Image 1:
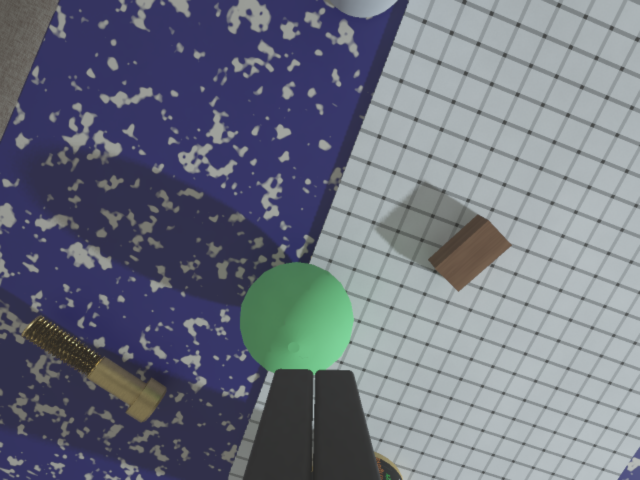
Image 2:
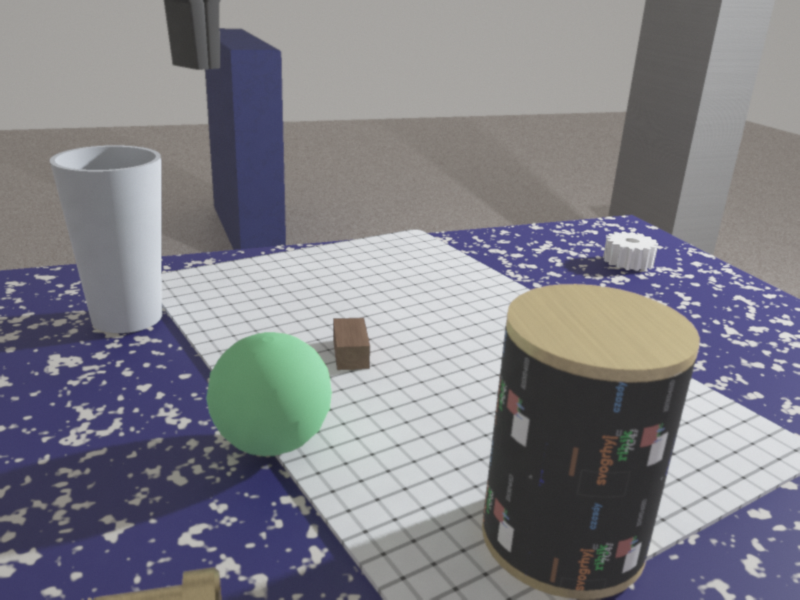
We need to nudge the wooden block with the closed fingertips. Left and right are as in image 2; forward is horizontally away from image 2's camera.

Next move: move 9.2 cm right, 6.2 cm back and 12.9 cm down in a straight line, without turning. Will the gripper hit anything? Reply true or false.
false
